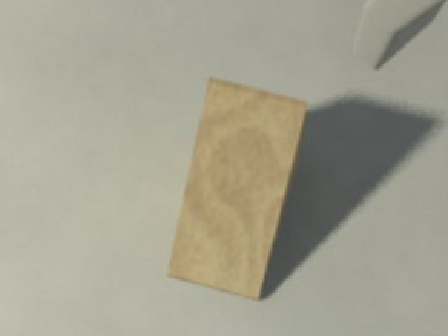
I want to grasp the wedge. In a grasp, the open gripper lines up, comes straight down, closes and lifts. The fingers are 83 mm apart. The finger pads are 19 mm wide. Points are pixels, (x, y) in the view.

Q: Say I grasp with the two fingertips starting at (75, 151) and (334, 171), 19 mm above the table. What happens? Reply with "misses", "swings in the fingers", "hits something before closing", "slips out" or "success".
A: success
